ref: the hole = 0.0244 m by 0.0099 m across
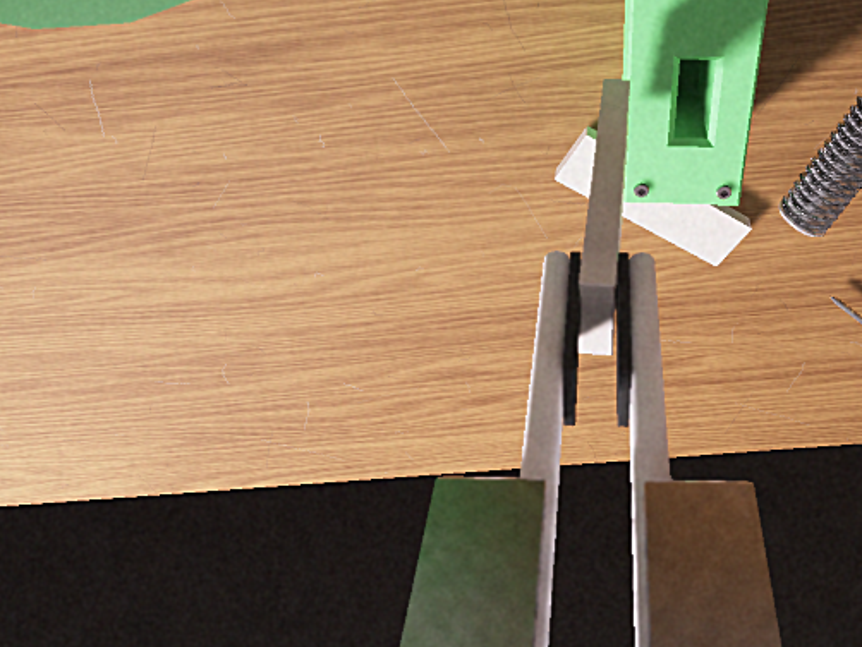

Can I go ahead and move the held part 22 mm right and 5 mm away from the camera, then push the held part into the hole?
No. Swing the held part's tail end 4° right and 6° towards the camera, pivoting on its tip. Then make that move, and push it straight in.
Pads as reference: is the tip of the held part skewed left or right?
Right
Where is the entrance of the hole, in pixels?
(694, 103)
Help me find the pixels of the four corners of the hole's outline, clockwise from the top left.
(680, 62), (716, 62), (708, 141), (674, 141)
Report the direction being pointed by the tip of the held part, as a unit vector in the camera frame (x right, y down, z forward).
[0.06, -0.67, 0.74]
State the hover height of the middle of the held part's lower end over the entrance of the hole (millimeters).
10
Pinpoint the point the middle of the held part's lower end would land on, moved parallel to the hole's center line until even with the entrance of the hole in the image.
(615, 96)
